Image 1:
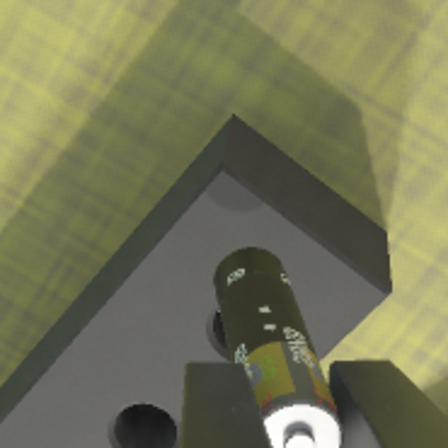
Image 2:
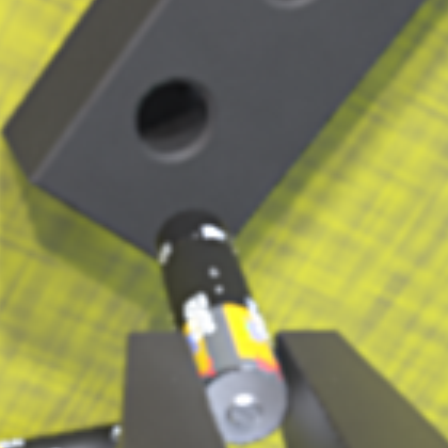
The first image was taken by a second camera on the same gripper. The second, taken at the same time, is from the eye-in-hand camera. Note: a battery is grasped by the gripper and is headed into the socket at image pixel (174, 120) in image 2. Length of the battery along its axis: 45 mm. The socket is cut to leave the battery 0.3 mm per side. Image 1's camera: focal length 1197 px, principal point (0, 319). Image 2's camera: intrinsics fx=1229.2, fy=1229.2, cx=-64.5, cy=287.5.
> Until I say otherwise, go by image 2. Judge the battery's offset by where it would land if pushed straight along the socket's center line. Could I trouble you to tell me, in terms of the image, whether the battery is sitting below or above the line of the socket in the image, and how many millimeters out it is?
Below, 14.4 mm

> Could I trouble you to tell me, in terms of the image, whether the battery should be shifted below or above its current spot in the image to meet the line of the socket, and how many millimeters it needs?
Above, 14.4 mm

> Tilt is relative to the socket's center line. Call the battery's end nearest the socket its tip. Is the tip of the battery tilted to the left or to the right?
The tip is tilted to the right.

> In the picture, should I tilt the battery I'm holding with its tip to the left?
Yes

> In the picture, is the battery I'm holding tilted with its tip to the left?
No
